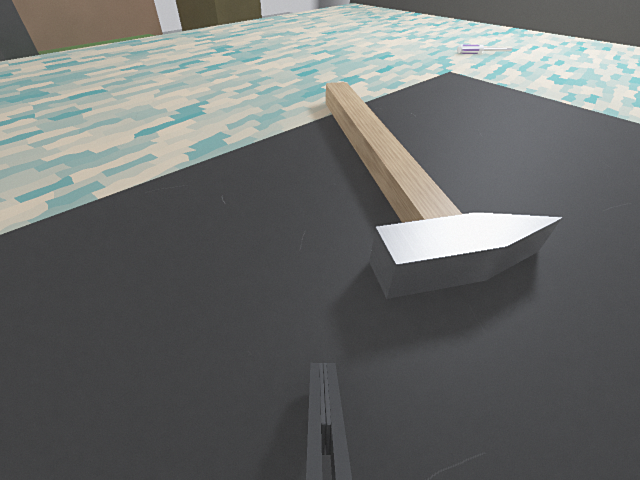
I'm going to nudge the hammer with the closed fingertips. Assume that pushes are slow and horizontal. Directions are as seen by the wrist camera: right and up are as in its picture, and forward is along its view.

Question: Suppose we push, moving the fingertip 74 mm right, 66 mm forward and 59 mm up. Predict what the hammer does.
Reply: It slides along with almost no turn.

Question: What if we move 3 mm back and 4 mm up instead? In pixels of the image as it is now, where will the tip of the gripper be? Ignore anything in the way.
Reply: (322, 368)

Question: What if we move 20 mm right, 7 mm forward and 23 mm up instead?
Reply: (367, 316)

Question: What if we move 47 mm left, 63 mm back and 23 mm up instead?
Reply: (125, 387)

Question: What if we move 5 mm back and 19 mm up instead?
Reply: (322, 333)
